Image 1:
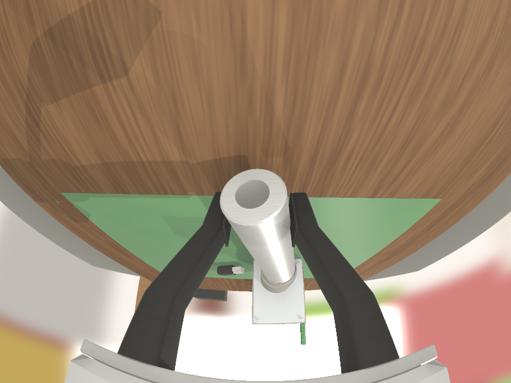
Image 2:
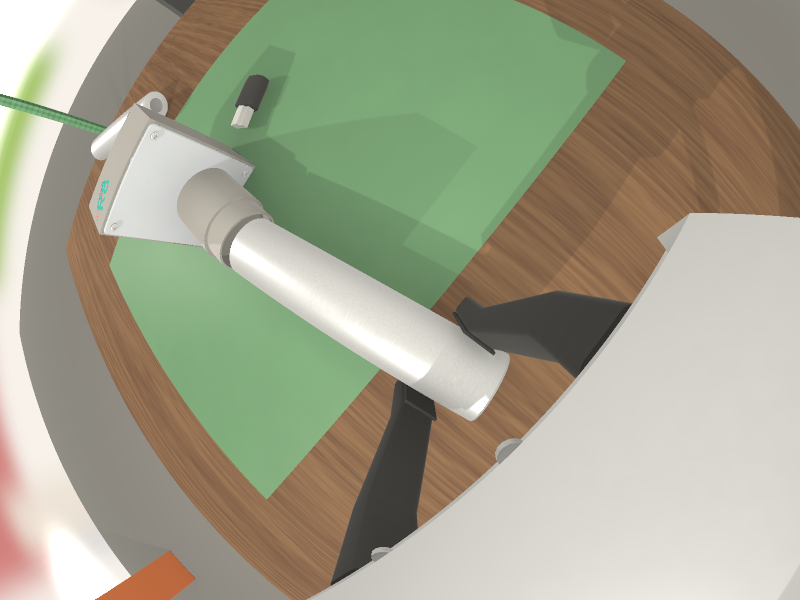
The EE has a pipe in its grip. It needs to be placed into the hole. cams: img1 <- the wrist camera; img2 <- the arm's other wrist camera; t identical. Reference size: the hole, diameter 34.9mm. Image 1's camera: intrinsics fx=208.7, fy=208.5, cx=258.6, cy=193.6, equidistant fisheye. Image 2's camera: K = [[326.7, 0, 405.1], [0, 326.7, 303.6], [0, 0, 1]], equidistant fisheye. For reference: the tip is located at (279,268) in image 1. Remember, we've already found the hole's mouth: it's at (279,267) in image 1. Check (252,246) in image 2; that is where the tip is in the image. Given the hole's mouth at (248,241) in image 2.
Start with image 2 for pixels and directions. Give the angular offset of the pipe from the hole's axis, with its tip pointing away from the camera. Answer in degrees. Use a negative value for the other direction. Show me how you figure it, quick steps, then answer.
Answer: If it were straight, the pipe would be seen about 53° from end-on
It's seen about 50° from end-on
Its rear end leans 53 - 50 = 3° nearer to the camera, so its tip points further from the camera
So: +3
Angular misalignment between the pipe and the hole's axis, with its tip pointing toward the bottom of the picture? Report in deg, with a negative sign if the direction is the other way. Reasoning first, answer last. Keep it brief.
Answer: Tip at (252,246)
50 mm back along its center line: (323,290)
If it were straight, that would be at (314,306)
The difference has a component of 17.3 px toward the top of the picture
At about 2.15 px/mm, that's 17.3 / 2.15 = 8.0 mm
Its rear end leans asin(8.0 / 50) = 9° that way, so its tip points toward the bottom of the picture
So: +9
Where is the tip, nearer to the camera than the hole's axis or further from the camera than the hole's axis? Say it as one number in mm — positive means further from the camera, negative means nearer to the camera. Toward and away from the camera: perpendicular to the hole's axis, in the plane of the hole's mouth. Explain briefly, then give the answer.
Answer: Image 2: tip at (252,246), hole at (248,241)
Image 1: tip at (279,268), hole at (279,267)
Let g be the gap along the axis, d the offset away from image 2's camera, and s the offset downward in image 2
s ≈ 0.0 mm
In image 2 it looks 3.6 mm out along the axis: 0.79 g + 0.62 d = 3.6
In image 1 it looks -0.4 mm out along the axis: 0.26 g + 0.96 d - 0.04 s = -0.4
Solving: g = 6.2 mm, d = -2.1 mm
So: -2.1
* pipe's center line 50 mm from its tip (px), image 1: (274,253)
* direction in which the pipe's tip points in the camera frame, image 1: [0.18, 0.57, 0.80]
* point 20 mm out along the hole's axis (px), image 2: (269,262)
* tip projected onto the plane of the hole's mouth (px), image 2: (246,240)
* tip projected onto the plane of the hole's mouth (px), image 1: (279,269)
